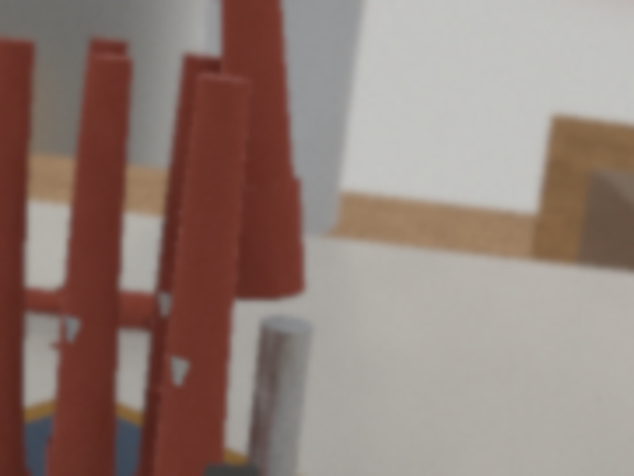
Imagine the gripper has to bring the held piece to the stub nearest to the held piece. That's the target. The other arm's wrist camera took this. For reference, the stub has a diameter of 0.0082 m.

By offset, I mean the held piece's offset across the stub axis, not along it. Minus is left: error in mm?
-3.9 mm
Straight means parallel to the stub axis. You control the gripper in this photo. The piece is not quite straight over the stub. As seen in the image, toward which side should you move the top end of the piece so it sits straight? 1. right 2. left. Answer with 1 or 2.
1
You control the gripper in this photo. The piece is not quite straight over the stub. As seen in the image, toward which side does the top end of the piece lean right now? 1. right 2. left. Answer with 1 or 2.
2
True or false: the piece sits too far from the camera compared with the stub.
True
